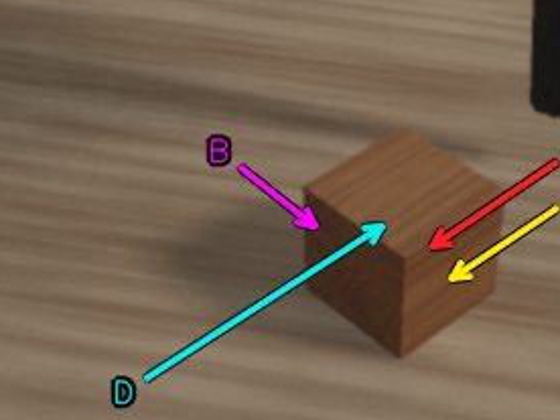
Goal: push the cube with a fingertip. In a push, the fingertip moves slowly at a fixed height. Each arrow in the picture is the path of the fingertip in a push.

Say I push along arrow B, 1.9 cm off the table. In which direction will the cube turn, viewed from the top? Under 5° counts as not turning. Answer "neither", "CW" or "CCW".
CCW
